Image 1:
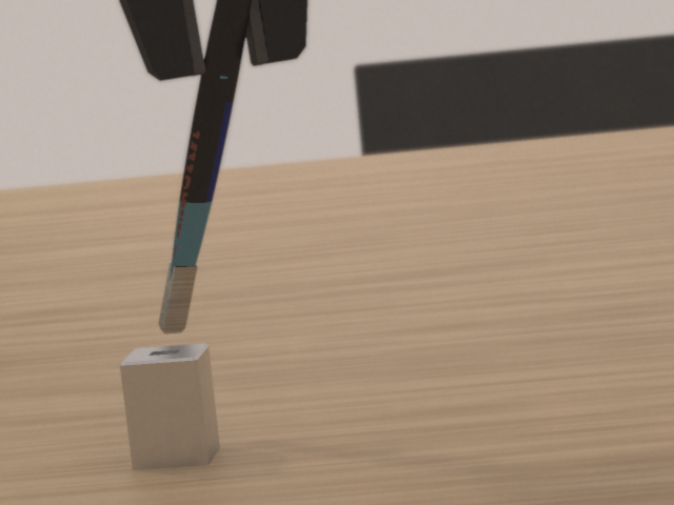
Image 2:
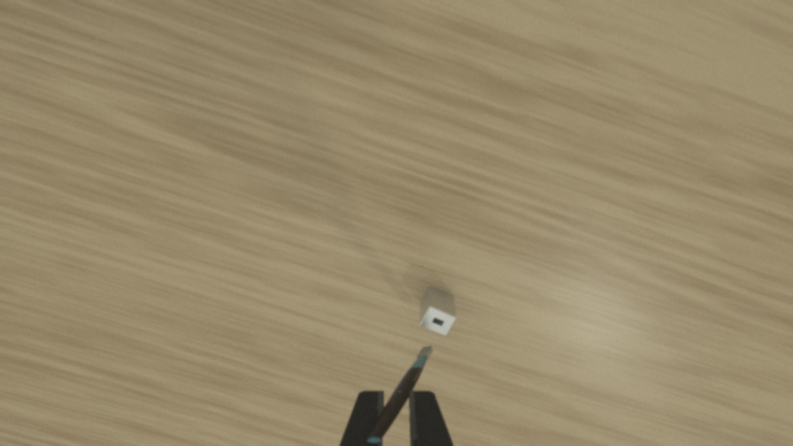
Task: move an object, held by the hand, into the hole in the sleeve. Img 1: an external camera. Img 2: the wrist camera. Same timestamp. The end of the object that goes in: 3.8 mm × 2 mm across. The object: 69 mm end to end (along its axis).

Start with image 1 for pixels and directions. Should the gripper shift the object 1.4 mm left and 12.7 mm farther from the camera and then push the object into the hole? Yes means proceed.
No. That move goes the wrong way. Swing the object's tail end 16° left and 15° farther from the camera, pivoting on its leading end. Roll it 39° clockwise, as seen from its tail end. Shift the object 1.4 mm left and 12.7 mm closer to the camera. Then guide it straight in.

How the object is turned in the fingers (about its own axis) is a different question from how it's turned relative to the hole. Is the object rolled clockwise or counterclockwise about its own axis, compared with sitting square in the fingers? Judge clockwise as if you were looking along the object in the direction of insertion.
Counterclockwise
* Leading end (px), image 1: (170, 331)
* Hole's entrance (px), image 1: (164, 352)
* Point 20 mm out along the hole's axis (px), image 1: (149, 220)
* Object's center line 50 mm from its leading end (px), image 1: (229, 26)
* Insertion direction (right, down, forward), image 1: [0.10, 0.98, 0.16]
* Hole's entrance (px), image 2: (438, 321)
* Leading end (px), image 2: (428, 348)
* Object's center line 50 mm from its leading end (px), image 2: (394, 406)
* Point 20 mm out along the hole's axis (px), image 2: (439, 355)
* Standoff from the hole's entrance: 0.6 mm
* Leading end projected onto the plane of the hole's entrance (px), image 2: (428, 347)
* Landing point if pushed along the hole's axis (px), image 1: (171, 335)

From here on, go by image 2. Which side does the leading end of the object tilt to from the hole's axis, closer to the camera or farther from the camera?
Farther

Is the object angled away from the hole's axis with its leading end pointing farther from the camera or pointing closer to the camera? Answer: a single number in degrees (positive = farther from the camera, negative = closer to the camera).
18
